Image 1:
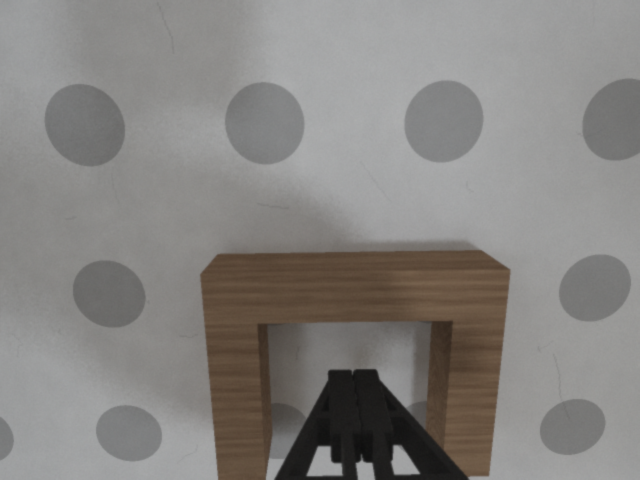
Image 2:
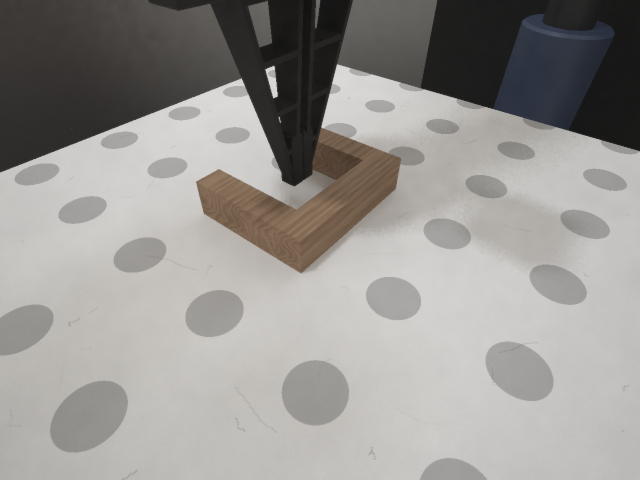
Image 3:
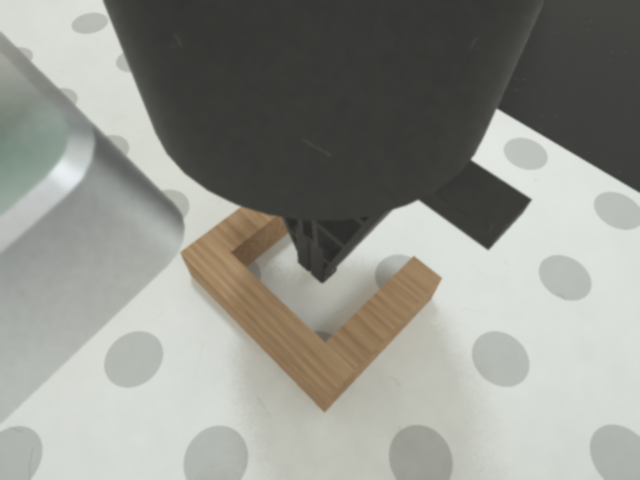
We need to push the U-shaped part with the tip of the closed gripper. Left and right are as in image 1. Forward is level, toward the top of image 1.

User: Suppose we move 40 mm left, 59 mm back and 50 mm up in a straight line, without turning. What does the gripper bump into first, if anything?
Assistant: Nothing
